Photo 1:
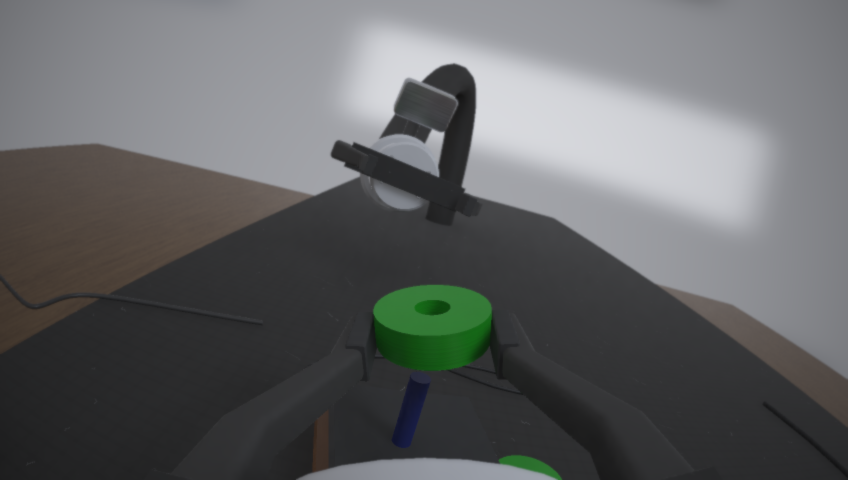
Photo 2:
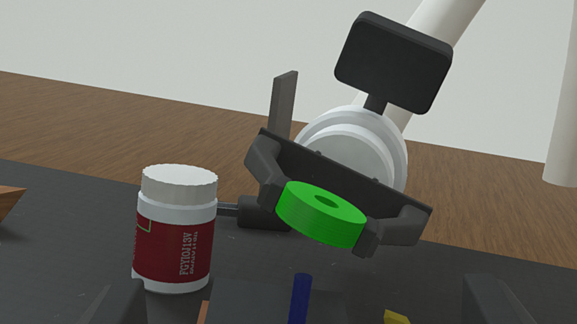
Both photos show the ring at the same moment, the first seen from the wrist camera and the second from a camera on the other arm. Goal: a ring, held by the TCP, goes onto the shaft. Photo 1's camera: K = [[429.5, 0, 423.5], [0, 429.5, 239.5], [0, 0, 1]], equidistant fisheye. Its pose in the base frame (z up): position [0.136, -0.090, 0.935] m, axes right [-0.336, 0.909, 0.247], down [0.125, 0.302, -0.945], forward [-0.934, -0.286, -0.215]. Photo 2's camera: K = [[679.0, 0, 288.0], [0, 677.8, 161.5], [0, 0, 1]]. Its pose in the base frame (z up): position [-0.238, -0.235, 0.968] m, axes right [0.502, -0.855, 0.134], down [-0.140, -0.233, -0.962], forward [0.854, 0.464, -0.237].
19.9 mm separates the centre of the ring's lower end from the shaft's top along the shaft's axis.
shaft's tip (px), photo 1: (420, 377)
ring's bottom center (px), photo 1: (433, 340)
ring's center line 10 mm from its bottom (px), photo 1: (432, 312)
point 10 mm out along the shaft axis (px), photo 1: (427, 354)
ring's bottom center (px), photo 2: (315, 226)
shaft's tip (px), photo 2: (303, 276)
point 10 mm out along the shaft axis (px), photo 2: (306, 254)
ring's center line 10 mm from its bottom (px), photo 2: (324, 205)
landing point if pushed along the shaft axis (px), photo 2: (308, 269)
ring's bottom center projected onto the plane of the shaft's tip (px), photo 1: (418, 389)

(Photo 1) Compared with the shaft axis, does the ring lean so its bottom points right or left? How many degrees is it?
right, 15°

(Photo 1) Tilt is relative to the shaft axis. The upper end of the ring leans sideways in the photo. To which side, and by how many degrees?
Left, 15°

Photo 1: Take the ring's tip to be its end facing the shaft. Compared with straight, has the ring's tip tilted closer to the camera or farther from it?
Farther from the camera.

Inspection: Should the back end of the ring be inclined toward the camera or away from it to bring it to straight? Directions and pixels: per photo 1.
The back end should be inclined 6° away from the camera.

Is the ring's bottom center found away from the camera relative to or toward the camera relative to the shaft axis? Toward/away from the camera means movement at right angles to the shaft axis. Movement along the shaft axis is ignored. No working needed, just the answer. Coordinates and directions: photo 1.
toward

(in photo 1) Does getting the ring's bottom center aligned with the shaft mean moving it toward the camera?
no
